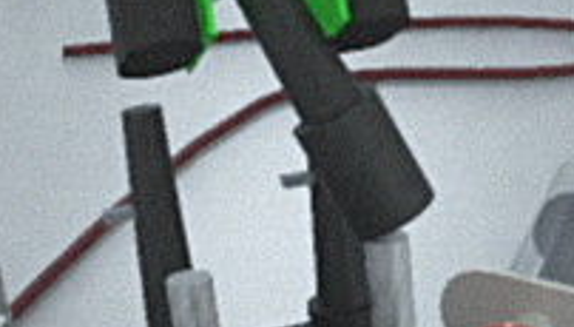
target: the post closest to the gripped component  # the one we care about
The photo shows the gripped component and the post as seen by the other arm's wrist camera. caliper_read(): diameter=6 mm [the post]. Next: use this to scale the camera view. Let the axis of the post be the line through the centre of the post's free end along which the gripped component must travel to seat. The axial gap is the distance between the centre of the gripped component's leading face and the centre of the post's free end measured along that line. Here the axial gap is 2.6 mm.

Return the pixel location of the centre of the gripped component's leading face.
(395, 216)
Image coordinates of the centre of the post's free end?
(386, 237)
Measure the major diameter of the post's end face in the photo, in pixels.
45
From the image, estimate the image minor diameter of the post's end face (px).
14
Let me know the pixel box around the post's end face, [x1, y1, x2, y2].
[364, 229, 408, 244]
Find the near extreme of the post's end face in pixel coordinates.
(387, 244)
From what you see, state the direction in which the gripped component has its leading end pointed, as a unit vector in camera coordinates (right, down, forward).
[0.47, 0.78, 0.41]
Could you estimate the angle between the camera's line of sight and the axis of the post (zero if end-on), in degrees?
71
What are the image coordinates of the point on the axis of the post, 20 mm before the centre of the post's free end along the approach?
(373, 91)
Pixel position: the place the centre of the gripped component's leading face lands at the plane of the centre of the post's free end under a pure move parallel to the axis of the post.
(397, 235)
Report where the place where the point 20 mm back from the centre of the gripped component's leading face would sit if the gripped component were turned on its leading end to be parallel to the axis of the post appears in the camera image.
(383, 69)
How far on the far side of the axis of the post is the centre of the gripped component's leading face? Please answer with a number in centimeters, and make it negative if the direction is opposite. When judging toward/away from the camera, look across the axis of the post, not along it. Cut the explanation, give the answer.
0.04
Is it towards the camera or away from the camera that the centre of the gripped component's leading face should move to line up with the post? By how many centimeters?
0.04 cm towards
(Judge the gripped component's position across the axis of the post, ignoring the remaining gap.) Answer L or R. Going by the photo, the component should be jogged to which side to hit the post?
L
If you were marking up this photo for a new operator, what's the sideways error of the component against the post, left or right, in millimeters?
Right, 1.5 mm
